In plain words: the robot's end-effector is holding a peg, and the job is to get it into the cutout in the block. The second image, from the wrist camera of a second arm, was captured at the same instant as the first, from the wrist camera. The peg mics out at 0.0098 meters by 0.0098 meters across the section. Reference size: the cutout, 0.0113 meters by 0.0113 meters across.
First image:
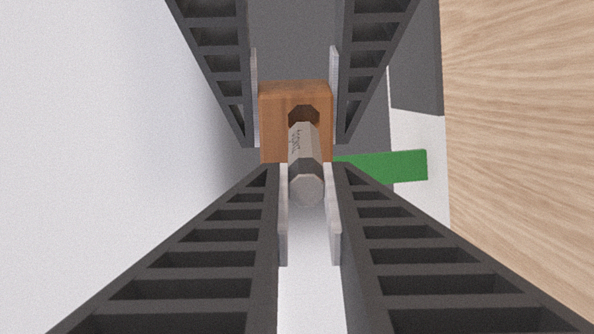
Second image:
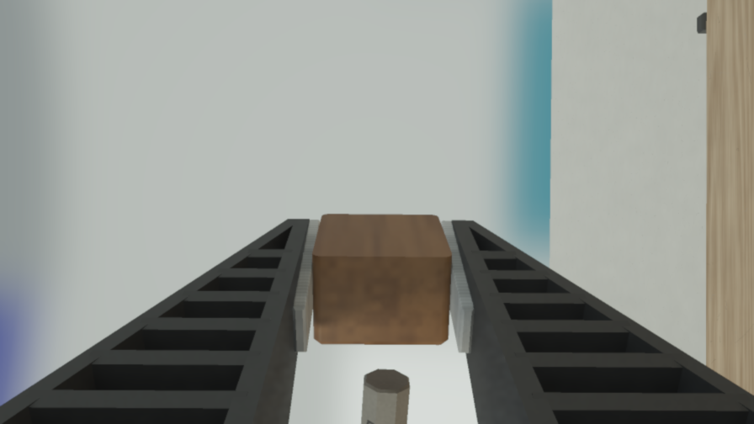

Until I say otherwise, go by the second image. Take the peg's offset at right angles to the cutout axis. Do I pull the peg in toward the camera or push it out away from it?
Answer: Pull it in toward the camera, 0.8 mm.

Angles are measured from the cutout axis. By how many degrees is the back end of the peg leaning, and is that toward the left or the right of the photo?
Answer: 3°, toward the left.

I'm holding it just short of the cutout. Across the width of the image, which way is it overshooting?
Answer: To the left.
